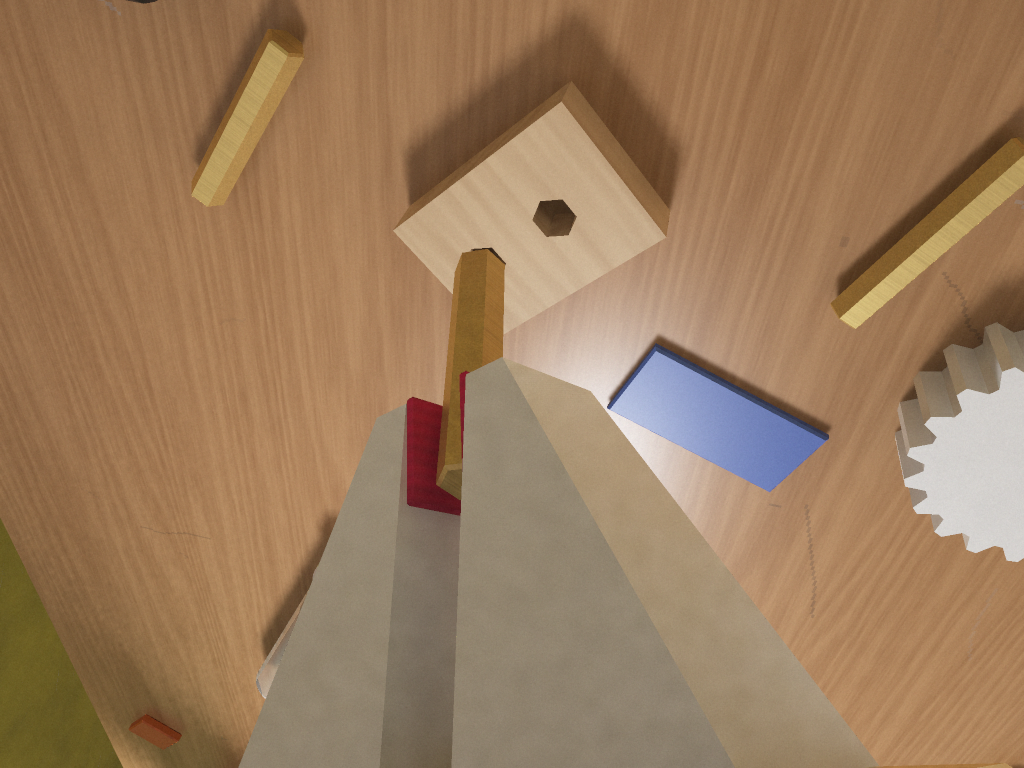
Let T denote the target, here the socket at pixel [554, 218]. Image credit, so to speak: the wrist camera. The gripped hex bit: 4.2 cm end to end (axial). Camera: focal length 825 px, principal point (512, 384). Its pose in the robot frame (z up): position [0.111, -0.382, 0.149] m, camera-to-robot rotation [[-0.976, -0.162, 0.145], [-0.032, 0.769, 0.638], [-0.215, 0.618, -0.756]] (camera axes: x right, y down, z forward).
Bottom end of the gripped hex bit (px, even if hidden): (479, 266)
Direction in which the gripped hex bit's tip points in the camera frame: [0.01, -0.72, 0.69]
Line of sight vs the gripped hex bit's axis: 38°
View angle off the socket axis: 29°
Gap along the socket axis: 31.7 mm
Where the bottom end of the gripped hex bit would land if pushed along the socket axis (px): (521, 178)
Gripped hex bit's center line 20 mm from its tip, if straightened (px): (444, 341)
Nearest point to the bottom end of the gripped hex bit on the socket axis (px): (519, 311)
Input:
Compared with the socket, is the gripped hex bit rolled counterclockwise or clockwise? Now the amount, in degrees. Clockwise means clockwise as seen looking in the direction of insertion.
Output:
Clockwise, 1°
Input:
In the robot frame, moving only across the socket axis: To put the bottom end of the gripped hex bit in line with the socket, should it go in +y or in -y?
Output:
+y
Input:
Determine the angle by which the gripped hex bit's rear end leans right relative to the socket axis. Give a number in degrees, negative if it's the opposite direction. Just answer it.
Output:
14
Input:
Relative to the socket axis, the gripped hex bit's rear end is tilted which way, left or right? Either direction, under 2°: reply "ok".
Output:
Right
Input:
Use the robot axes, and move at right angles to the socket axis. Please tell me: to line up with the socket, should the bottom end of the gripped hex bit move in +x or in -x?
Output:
-x
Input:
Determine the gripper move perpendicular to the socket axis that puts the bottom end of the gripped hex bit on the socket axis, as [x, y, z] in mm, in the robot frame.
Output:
[-6.6, 7.2, 0.0]
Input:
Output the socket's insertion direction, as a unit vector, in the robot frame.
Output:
[0.00, 0.00, -1.00]
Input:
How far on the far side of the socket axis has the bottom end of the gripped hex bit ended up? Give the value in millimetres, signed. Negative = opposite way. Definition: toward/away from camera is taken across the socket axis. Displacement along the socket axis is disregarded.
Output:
-4.8
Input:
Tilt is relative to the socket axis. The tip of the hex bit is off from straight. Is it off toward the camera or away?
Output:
toward
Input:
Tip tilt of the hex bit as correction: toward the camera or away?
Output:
As correction, the tip should be tilted 3° away from the camera.
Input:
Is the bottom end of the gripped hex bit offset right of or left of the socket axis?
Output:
Left
